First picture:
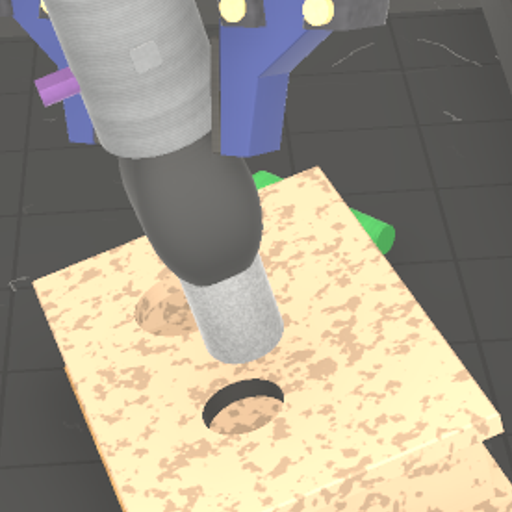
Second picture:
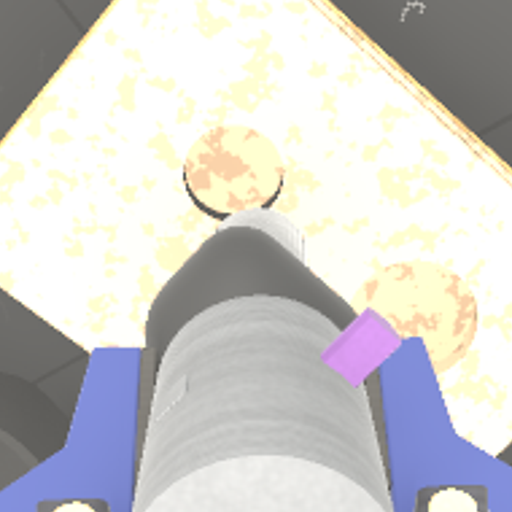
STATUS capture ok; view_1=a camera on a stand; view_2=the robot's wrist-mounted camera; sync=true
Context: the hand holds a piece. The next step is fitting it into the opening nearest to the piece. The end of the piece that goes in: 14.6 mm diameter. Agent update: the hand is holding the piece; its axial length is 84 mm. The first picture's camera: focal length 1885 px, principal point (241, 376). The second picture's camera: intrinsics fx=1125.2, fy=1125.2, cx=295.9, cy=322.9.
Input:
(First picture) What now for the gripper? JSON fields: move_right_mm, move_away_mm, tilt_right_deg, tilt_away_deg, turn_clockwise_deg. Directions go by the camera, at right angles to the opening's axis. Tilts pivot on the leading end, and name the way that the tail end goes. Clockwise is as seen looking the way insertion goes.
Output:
{"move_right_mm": -4.4, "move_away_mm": -9.8, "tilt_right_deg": 2, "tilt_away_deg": 2, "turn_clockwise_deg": 0}
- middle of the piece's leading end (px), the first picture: (245, 337)
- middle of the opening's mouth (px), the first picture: (243, 406)
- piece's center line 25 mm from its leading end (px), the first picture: (205, 229)
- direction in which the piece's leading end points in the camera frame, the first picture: [0.28, 0.73, 0.63]
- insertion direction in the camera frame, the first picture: [0.26, 0.76, 0.60]
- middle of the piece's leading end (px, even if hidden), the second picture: (257, 254)
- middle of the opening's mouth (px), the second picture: (233, 174)
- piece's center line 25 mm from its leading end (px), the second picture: (258, 314)
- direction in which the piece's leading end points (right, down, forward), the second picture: [-0.04, -0.36, 0.93]
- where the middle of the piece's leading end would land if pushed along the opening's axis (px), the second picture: (256, 238)
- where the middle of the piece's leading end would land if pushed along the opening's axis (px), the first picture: (255, 367)
